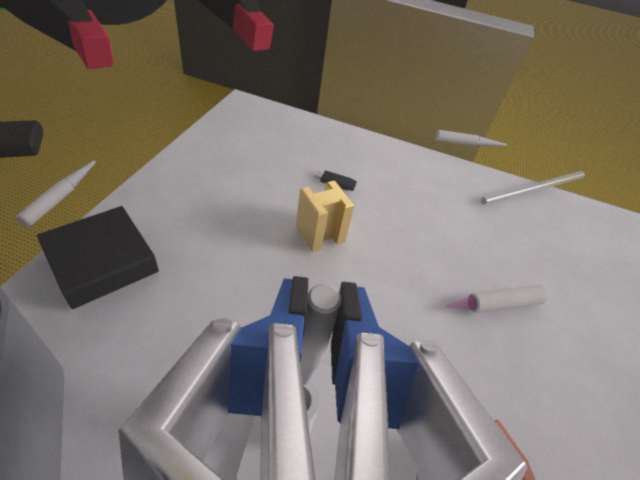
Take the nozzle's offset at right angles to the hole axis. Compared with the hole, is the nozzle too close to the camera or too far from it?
Too far

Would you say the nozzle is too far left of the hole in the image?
No

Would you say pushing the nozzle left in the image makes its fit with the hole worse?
No

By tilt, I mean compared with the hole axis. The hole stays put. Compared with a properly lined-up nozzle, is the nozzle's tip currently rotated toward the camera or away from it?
The tip is rotated 3° away from the camera.

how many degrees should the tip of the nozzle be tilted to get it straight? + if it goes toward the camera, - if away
+3°
